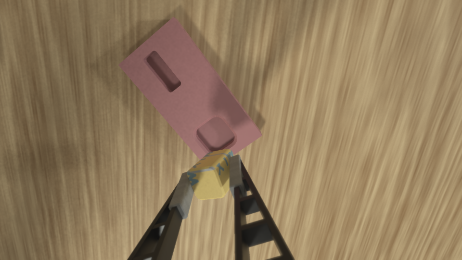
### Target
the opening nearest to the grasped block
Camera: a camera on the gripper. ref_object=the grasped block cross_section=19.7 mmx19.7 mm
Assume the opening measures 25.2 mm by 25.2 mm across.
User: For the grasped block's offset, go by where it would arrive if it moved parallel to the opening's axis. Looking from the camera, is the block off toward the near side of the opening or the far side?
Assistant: Far side

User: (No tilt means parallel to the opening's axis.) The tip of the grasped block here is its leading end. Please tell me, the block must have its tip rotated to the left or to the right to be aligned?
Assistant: To the left.

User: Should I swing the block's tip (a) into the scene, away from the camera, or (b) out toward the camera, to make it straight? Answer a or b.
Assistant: a

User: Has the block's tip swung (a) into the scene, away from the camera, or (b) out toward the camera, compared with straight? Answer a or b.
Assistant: b

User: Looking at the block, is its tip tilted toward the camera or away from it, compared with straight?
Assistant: toward

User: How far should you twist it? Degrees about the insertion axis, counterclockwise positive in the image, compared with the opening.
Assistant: +17

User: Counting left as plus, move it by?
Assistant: 8.2 mm
